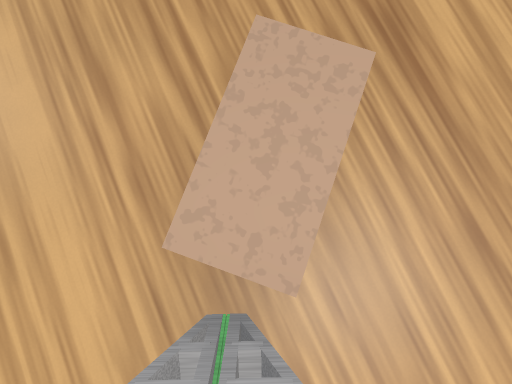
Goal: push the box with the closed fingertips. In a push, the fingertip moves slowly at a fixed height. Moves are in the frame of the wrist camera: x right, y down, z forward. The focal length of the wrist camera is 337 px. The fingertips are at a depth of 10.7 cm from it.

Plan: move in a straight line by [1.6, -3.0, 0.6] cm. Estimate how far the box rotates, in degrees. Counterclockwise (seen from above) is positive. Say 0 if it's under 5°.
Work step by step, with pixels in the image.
The push goes from [227, 330] to [276, 233].
In the image, it goes mostly up.
The center of mass is at [272, 158]. Projected to the push's height, it's at [271, 165].
The push's line passes right of the center of mass.
Pushing up, right of the center of mass, turns it counterclockwise.
Answer: 12
